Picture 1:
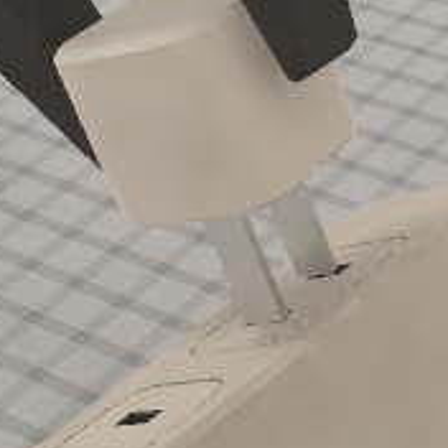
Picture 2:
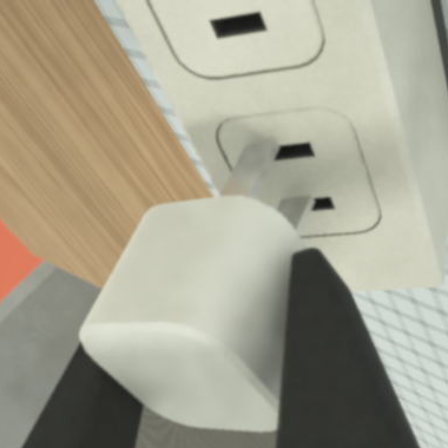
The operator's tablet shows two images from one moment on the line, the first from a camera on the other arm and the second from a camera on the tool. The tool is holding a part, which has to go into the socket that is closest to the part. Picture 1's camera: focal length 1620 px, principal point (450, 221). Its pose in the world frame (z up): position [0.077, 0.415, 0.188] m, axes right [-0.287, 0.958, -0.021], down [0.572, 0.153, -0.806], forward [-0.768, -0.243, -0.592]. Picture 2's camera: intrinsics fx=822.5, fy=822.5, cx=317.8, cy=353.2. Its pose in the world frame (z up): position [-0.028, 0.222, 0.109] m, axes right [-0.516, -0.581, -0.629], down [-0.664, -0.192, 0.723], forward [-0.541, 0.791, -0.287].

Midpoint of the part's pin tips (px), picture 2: (281, 172)
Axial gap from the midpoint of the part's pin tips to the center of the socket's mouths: 0.9 mm
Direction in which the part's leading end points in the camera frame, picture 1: [0.32, 0.87, 0.37]
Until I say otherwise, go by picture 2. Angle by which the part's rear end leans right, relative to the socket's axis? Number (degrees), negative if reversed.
-9
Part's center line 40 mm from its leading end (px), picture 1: (182, 27)
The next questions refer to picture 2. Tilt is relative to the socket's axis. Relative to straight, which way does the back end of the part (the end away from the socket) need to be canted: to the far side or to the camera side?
Camera side
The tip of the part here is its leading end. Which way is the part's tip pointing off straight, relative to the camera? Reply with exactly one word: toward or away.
toward
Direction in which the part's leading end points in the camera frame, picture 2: [0.31, -0.82, 0.47]
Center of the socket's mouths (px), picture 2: (301, 179)
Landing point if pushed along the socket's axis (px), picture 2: (282, 168)
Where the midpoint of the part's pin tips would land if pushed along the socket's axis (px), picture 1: (296, 303)
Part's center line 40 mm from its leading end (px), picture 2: (190, 367)
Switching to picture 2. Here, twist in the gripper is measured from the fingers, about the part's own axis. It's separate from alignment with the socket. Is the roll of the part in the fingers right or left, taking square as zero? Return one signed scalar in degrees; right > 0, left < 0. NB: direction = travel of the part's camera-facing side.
1
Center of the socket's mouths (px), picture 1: (299, 294)
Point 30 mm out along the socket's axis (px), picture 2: (268, 319)
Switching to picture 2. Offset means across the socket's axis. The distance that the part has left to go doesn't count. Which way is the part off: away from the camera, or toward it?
toward
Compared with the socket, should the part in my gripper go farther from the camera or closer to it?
It should go farther from the camera.
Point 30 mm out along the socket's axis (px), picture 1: (196, 102)
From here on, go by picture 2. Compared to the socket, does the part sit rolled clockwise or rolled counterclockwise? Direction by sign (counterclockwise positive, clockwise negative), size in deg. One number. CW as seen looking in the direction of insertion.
11
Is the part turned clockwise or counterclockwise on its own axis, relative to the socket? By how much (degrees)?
Counterclockwise, 11°
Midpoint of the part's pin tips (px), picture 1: (294, 297)
